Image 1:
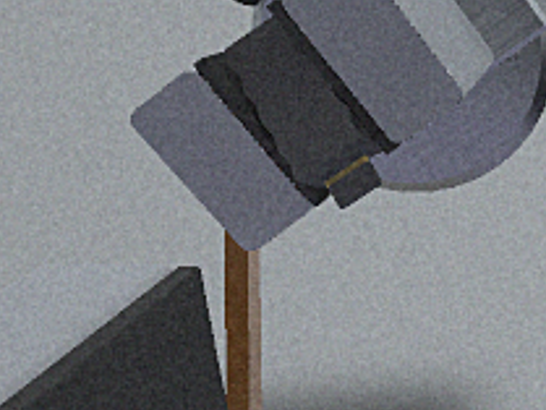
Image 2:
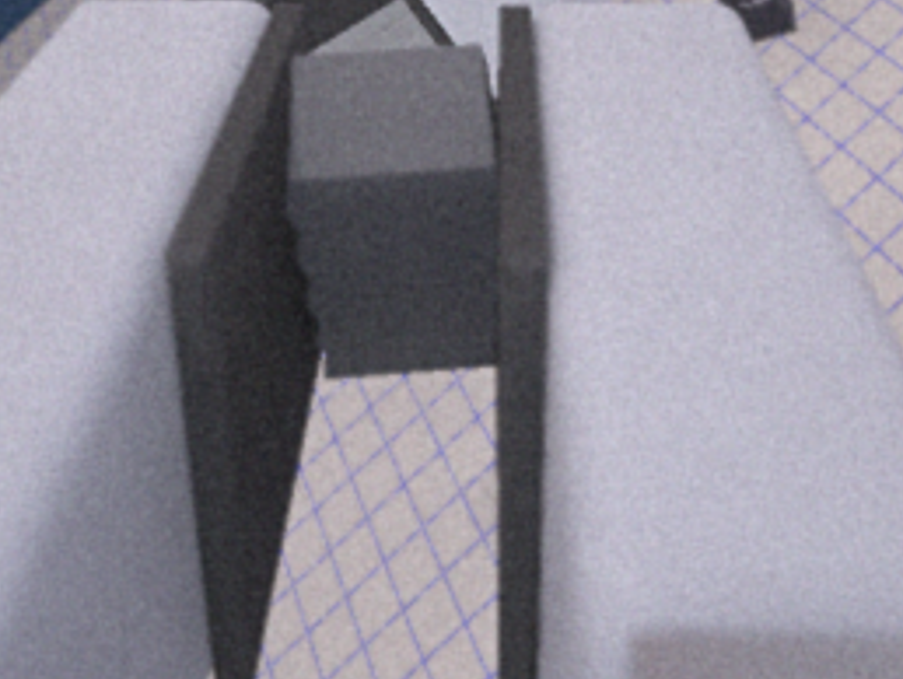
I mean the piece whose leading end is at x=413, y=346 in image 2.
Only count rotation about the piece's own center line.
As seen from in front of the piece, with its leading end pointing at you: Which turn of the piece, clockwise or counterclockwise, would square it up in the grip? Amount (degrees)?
Counterclockwise, 5.8°
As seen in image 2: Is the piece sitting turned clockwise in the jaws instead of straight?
No
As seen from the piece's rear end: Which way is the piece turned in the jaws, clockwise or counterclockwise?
Counterclockwise
